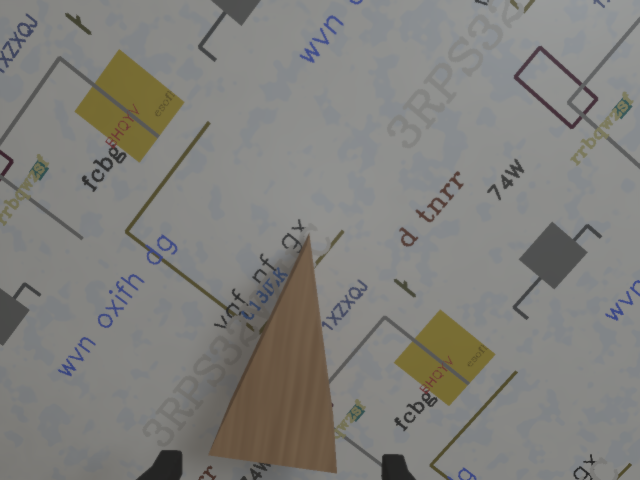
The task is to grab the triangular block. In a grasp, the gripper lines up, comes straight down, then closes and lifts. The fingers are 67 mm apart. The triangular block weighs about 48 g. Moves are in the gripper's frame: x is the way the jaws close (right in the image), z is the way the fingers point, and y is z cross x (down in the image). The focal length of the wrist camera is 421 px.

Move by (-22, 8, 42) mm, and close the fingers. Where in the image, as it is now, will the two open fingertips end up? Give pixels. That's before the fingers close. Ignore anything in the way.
(163, 415) and (316, 418)

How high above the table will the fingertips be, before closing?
11 mm

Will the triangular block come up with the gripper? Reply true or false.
false
